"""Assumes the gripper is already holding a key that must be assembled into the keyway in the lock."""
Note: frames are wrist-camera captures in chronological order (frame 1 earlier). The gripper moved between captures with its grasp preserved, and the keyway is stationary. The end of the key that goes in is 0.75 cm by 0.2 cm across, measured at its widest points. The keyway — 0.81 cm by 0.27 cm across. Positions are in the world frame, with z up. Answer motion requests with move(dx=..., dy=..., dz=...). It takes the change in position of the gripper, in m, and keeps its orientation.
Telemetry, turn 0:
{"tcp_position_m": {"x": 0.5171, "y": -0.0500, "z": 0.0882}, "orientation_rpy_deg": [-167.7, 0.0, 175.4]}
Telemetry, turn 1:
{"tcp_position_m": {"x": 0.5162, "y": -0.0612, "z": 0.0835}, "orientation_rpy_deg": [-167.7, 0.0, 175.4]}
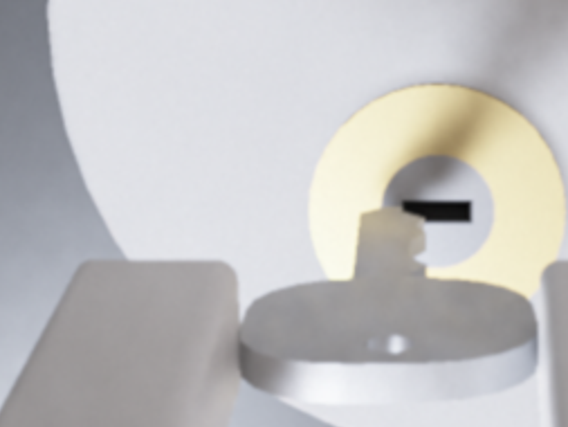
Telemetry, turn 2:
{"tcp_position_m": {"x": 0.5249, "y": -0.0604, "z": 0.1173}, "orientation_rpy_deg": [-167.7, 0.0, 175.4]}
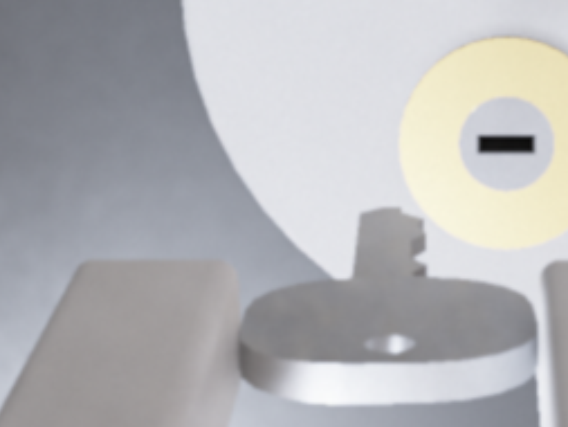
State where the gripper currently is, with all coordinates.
{"x": 0.5249, "y": -0.0604, "z": 0.1173}
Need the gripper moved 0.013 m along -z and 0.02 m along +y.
move(dx=0.0000, dy=0.0200, dz=-0.0130)
